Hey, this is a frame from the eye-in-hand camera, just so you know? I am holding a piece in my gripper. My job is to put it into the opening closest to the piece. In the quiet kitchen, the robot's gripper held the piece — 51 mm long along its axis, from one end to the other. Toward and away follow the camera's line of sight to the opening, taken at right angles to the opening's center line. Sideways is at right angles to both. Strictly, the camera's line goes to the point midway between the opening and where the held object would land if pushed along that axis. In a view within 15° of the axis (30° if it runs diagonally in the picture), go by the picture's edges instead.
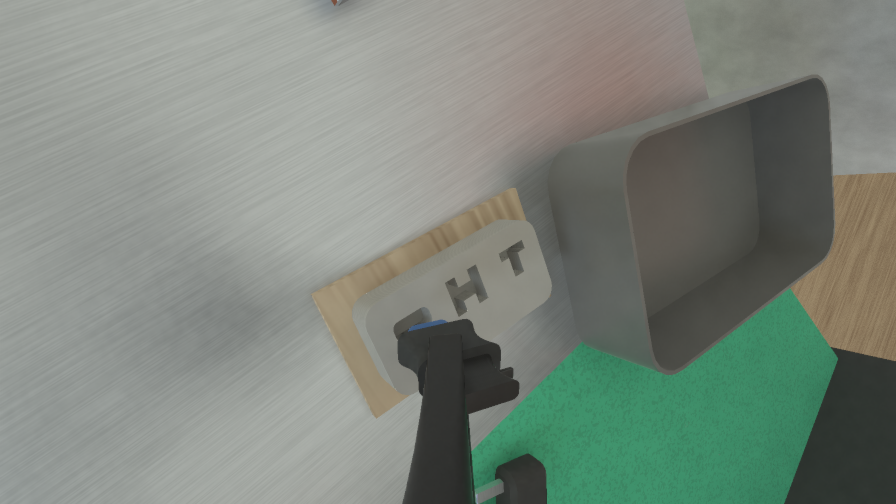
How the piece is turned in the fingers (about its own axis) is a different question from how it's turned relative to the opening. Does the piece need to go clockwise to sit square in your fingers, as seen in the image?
No
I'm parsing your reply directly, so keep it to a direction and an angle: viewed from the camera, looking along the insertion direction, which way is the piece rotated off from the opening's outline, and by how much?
clockwise 17.7°
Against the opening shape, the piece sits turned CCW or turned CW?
CW
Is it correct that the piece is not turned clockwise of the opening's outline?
No
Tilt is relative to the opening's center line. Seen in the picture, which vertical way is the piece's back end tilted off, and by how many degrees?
Down, 11.1°
